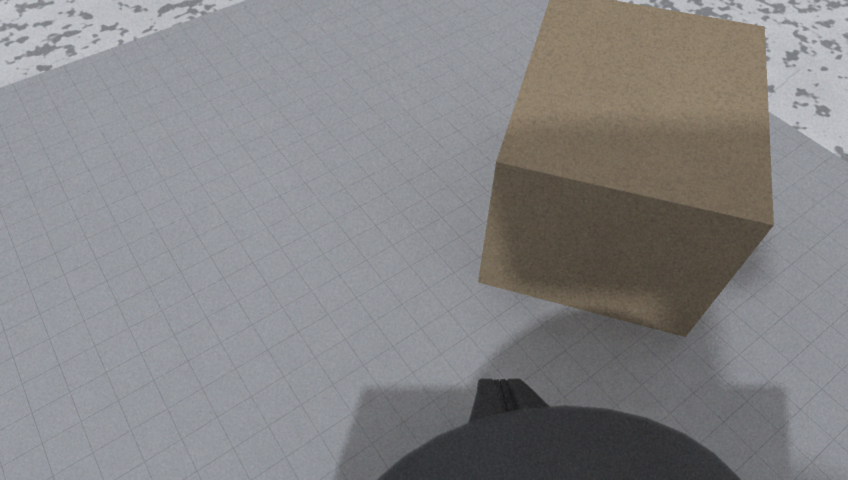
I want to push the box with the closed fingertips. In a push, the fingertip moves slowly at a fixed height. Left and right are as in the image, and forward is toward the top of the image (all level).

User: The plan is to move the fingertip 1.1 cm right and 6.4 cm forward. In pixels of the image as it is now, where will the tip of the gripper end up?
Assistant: [518, 197]

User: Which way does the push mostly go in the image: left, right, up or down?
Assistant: up

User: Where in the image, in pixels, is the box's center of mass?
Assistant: [617, 158]

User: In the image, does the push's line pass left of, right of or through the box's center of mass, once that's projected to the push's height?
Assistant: Left of it

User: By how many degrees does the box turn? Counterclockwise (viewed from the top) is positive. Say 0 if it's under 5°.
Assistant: -19

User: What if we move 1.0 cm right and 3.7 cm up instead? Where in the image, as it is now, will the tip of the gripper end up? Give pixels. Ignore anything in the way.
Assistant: [567, 321]
